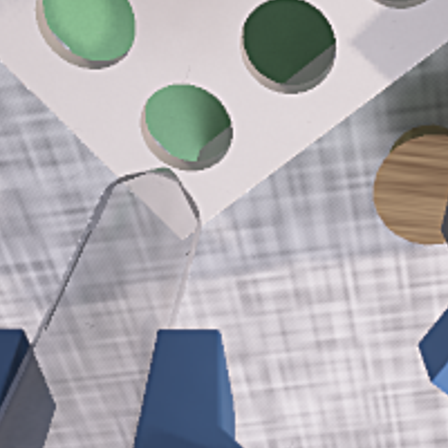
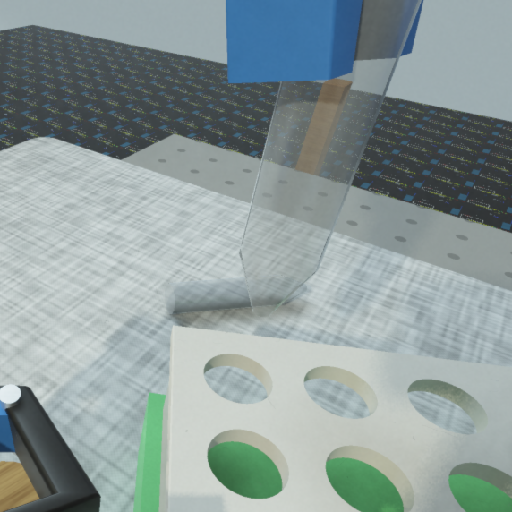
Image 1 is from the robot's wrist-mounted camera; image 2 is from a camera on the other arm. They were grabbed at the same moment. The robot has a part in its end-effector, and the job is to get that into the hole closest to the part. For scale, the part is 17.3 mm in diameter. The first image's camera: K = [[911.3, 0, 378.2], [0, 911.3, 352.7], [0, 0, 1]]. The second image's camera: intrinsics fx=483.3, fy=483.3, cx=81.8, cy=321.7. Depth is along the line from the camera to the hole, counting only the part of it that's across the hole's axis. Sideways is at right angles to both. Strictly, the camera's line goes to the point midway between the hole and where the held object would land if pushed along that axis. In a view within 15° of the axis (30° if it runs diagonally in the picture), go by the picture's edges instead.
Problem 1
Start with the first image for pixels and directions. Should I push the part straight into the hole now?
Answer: Yes. It's lined up and straight, so push it straight in.
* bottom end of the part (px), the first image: (165, 177)
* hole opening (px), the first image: (186, 128)
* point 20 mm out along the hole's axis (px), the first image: (170, 170)
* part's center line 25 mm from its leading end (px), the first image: (139, 248)
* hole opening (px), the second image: (237, 377)
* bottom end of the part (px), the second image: (261, 311)
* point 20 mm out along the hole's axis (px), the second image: (256, 322)
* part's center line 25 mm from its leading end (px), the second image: (290, 218)
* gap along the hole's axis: 23.5 mm
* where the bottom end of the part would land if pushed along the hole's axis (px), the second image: (238, 376)
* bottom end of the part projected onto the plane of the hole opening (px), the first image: (184, 128)
